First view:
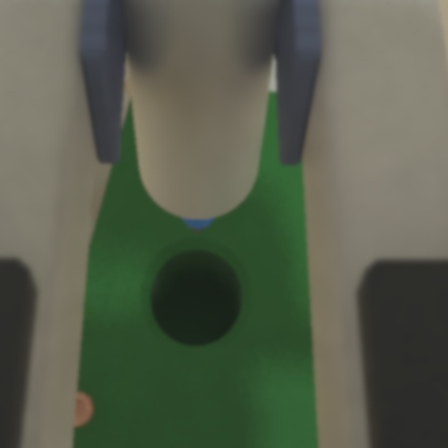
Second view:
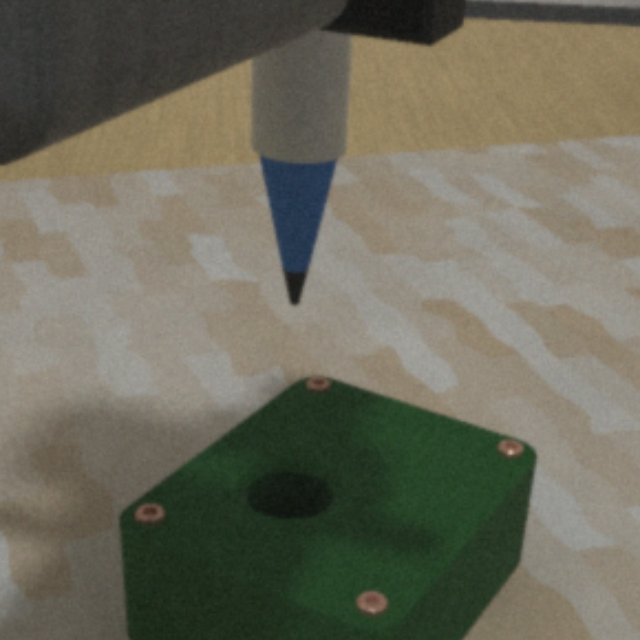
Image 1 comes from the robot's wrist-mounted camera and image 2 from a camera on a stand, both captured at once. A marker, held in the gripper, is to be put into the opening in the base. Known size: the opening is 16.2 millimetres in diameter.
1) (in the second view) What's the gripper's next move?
It's lined up and straight, so slide it straight in.
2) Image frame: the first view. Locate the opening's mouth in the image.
[196, 294]
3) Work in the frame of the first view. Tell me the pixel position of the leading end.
[197, 227]
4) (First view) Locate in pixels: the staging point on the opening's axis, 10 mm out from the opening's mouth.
[196, 277]
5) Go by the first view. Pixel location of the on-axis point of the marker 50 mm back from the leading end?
[200, 75]
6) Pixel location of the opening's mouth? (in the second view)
[289, 487]
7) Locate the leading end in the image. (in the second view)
[294, 303]
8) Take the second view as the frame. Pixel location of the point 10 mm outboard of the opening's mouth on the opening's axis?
[290, 441]
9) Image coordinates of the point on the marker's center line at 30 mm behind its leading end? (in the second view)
[299, 123]
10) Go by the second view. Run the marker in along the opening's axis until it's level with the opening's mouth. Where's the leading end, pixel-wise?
[289, 489]
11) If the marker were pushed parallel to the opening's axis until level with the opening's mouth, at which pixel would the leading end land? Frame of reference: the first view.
[197, 296]
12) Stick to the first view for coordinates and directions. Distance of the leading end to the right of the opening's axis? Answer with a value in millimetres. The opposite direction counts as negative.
0
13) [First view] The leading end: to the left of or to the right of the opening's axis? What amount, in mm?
0 mm
